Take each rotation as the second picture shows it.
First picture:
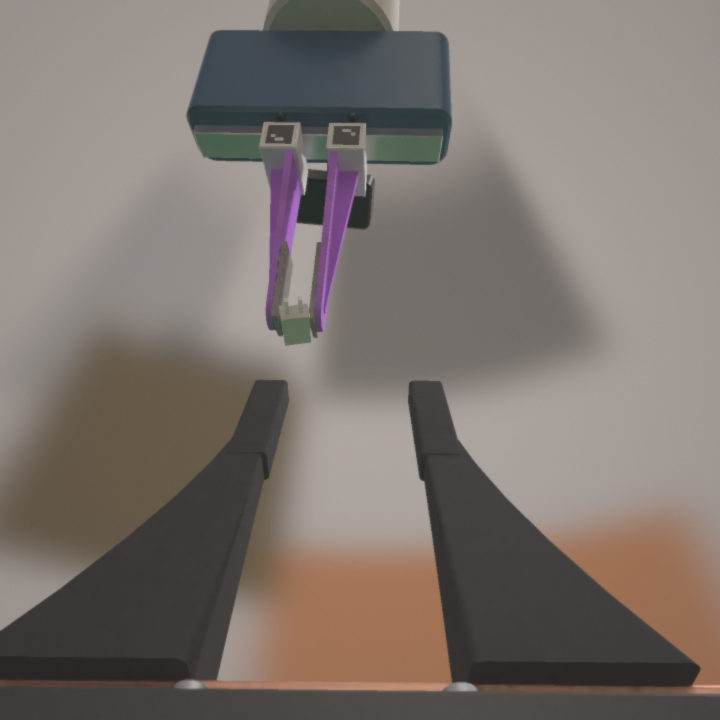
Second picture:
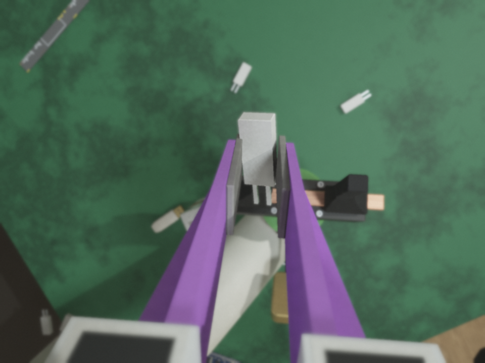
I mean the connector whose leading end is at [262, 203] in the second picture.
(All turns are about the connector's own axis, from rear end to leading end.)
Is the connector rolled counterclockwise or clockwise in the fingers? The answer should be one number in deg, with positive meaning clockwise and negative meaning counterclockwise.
13

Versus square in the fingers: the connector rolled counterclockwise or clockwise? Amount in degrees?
clockwise, 13°
